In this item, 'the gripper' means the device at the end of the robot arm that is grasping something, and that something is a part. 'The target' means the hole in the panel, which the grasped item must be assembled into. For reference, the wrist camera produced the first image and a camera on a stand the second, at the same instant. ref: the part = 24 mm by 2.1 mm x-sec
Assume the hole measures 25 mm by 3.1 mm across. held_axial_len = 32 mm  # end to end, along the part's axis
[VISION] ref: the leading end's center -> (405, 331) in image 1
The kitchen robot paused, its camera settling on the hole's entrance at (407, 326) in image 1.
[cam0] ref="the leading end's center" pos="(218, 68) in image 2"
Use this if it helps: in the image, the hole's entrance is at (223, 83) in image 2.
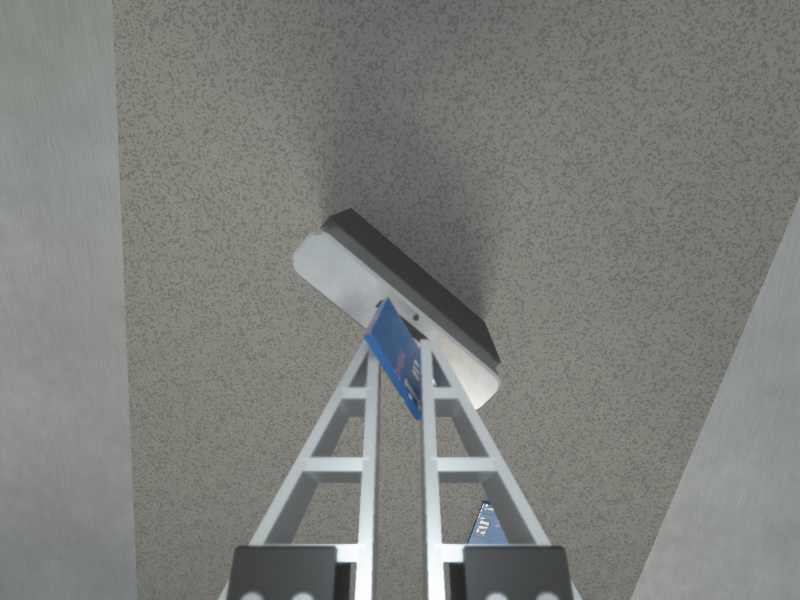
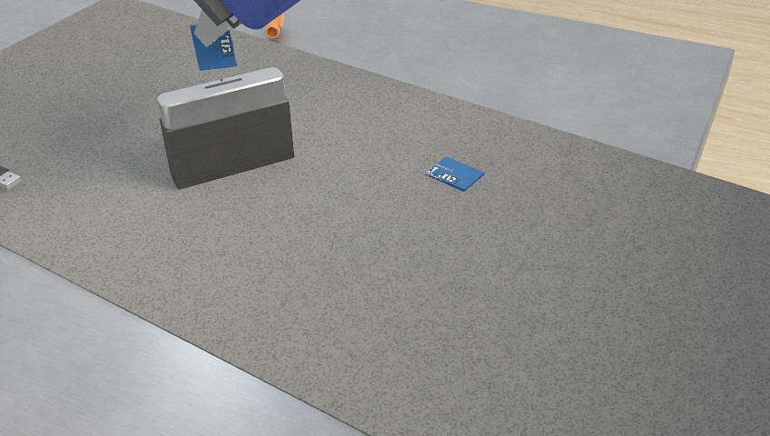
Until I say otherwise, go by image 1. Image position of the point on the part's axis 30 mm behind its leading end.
(394, 374)
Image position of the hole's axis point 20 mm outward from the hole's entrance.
(404, 351)
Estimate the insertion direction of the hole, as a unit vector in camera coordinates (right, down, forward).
[0.06, -0.28, 0.96]
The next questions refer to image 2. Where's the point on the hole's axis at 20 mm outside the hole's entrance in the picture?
(219, 55)
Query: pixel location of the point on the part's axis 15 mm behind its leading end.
(214, 47)
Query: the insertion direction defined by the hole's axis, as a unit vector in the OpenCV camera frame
[0.02, 0.78, 0.62]
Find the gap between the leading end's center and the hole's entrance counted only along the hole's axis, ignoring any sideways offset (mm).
11 mm
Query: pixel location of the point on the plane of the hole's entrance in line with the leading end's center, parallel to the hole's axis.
(220, 82)
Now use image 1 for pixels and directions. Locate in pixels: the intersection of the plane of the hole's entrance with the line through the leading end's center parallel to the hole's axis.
(407, 320)
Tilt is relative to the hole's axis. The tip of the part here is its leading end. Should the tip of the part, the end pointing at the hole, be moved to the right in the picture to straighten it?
No
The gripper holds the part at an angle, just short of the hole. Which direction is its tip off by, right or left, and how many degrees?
Right, 2 degrees
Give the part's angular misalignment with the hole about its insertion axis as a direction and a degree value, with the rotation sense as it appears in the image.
clockwise 19 deg
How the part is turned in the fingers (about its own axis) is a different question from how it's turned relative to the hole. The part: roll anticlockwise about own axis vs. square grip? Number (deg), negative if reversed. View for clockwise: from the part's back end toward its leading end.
31
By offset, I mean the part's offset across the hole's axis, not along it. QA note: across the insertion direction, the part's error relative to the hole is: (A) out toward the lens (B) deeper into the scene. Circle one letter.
A
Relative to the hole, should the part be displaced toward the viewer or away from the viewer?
Away from the viewer
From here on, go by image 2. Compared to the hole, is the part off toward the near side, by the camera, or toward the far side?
Toward the far side, 1 mm.
